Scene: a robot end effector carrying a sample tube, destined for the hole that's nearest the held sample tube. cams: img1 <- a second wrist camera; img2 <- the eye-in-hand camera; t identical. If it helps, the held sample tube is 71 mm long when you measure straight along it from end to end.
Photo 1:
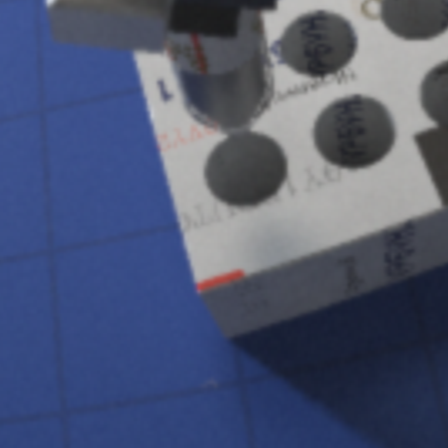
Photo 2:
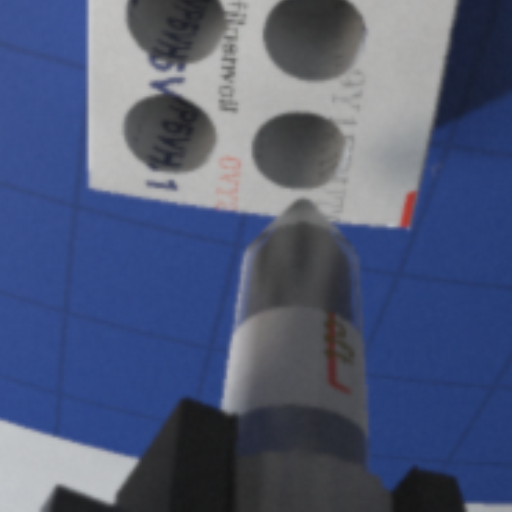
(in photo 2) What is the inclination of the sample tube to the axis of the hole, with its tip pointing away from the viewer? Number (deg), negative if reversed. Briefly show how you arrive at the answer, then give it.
Tip at (303, 208)
50 mm back along its center line: (293, 432)
If it were straight, that would be at (286, 440)
The difference has a component of 8.0 px toward the viewer
At about 4.31 px/mm, that's 8.0 / 4.31 = 1.9 mm
Its tail end leans asin(1.9 / 50) = 2° that way, so its tip points away from the viewer
So: 2

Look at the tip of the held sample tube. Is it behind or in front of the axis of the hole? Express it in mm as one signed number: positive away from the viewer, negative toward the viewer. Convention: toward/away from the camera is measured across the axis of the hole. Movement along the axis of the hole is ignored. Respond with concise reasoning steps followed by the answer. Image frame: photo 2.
Photo 2: tip at (303, 208), hole at (299, 151)
Photo 1: tip at (238, 129), hole at (245, 168)
Let g be the gap along the axis, d the offset away from photo 2's camera, and s the offset to the right in photo 2
s ≈ 1.4 mm
In photo 2 it looks 10.1 mm out along the axis: 0.56 g + 0.83 d - 0.01 s = 10.1
In photo 1 it looks 1.1 mm across the axis (right is positive): -1.0 d + 0.03 s = 1.1
Solving: g = 19.6 mm, d = -1.1 mm
So: -1.1
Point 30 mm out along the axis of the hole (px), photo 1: (221, 99)
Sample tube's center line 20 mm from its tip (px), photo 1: (224, 77)
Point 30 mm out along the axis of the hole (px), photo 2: (291, 251)
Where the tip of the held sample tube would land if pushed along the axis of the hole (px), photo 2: (307, 148)
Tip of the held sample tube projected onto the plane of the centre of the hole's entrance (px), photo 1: (252, 172)
